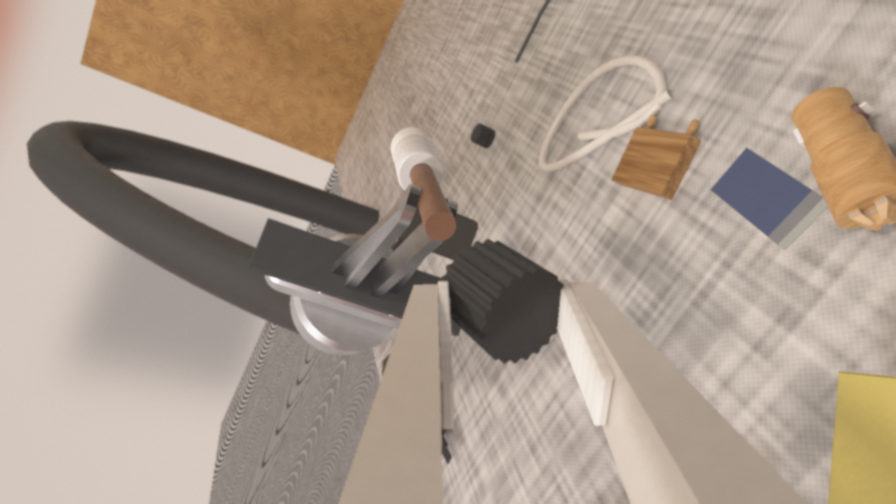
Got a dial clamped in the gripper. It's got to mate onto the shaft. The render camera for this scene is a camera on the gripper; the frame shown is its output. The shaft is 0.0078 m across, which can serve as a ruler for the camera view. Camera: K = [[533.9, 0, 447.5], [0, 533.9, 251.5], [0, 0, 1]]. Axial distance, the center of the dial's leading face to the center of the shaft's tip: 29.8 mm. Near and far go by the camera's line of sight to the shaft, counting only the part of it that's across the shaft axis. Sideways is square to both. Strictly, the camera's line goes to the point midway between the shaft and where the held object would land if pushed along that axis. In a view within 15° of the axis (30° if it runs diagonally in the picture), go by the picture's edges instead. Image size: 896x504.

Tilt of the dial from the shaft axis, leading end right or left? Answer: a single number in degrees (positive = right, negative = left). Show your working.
Leading end at (479, 282)
10 mm back along its center line: (508, 304)
If it were straight, that would be at (490, 308)
The difference has a component of 18.2 px right
At about 5.46 px/mm, that's 18.2 / 5.46 = 3.3 mm
Its rear end leans asin(3.3 / 10) = 19° that way, so its leading end points left
Final answer: -19
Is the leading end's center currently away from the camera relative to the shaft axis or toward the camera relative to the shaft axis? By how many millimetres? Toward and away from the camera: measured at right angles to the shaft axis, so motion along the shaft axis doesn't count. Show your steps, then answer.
Leading end at (479, 282), shaft at (440, 226)
Gap along the axis ≈ 29.8 mm
Pushed straight on, it lands at (455, 226)
Its miss has a component of 5.6 px away from the camera
Scale that way ≈ 3.69 px/mm
Offset = 5.6 / 3.69 = 1.5 mm
Final answer: away, 1.5 mm
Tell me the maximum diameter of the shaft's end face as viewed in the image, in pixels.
31 px
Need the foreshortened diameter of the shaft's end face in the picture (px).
29 px
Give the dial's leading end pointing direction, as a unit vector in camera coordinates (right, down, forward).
[-0.49, -0.36, 0.80]
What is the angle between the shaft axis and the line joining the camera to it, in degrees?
23 degrees
